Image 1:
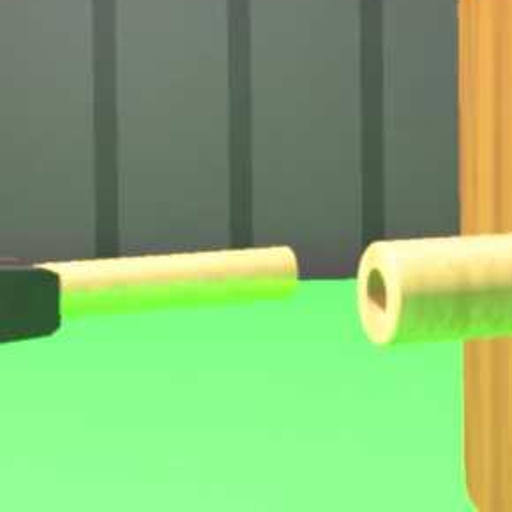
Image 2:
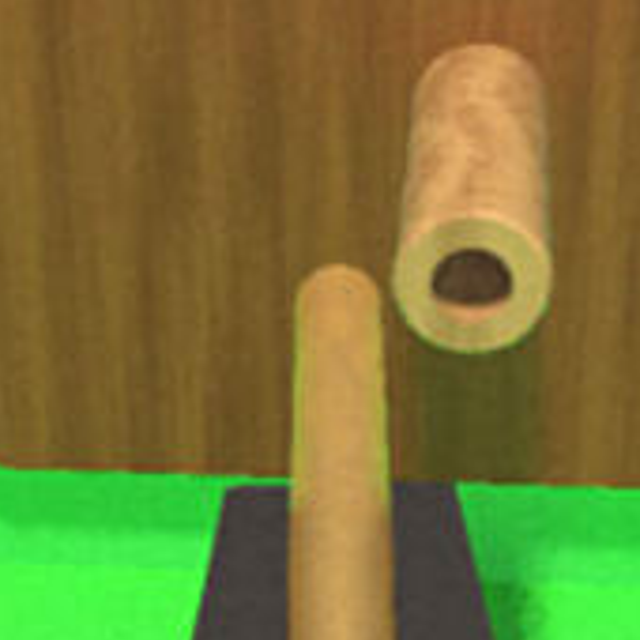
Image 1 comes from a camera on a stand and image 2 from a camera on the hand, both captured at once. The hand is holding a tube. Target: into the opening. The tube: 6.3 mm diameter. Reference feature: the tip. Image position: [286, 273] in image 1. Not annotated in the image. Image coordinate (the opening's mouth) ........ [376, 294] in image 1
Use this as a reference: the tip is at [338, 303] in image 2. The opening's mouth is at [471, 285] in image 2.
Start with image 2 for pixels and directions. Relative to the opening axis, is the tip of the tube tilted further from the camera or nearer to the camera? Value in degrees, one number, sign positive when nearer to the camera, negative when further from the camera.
0

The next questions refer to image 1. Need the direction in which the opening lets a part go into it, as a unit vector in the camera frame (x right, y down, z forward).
[0.88, -0.02, 0.48]

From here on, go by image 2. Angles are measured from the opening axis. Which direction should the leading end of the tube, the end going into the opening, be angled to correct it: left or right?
right

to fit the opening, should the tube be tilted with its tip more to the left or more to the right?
right

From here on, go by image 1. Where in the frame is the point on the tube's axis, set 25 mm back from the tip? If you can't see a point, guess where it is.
[86, 289]

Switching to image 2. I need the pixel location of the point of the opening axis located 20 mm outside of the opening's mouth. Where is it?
[466, 413]

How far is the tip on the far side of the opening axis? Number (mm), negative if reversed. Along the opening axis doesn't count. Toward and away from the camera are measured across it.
-1.3

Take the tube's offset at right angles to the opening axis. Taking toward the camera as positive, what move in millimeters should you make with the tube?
-1.3 mm

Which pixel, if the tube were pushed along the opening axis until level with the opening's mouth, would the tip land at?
[345, 259]

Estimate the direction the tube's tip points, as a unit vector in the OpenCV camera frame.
[0.04, -0.55, 0.83]

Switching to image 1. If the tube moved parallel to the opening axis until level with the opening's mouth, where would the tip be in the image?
[345, 269]

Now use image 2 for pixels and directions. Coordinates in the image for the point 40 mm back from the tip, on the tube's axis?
[341, 611]

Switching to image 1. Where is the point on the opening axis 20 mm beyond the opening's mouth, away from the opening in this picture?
[214, 307]

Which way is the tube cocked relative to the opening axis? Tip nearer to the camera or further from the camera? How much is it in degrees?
Further, 4 degrees

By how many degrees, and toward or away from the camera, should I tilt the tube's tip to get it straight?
4 degrees, toward the camera.
